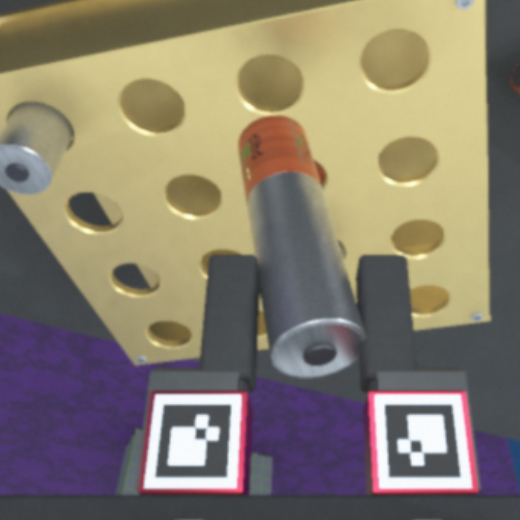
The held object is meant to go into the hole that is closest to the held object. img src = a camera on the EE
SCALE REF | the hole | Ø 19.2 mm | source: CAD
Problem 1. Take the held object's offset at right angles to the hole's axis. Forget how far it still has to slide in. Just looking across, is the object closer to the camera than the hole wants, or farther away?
farther away
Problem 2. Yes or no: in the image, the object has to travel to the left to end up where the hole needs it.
Yes
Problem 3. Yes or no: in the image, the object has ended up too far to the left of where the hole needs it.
No
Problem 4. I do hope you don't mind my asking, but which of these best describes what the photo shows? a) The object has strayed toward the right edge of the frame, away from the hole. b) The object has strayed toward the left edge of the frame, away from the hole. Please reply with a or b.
a
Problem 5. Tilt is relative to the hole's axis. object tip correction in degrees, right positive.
10.1
